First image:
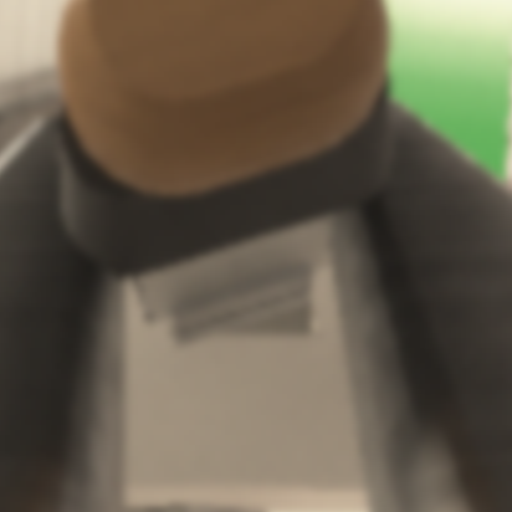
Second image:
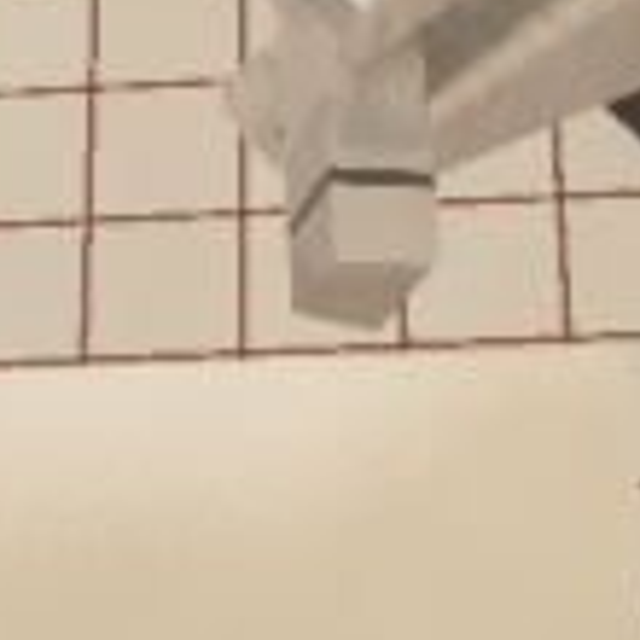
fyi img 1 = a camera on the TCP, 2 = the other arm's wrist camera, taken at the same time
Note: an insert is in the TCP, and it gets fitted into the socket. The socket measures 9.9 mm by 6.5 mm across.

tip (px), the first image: (229, 286)
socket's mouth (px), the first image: (243, 286)
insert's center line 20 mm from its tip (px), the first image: (227, 205)
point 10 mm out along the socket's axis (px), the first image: (244, 252)
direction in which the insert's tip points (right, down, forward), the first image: [-0.01, 0.26, 0.97]
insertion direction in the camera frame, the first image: [-0.01, 0.26, 0.97]
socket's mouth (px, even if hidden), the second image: (337, 427)
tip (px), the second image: (360, 293)
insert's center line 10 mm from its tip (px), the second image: (350, 127)
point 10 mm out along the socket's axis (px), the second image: (328, 255)
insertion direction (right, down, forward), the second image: [0.04, 0.95, -0.29]
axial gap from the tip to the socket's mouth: 0.71 cm
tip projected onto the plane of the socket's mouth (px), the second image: (368, 418)
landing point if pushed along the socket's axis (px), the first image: (229, 309)

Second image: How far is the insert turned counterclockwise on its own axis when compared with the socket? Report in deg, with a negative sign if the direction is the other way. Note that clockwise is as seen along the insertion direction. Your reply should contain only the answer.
19

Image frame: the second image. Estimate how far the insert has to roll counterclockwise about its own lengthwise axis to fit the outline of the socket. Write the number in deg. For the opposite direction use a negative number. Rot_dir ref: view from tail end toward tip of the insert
-19

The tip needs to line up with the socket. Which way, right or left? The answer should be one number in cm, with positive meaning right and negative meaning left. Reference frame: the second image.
-0.16

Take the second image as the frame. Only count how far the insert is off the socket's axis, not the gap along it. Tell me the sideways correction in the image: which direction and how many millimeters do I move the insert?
Left, 1.6 mm
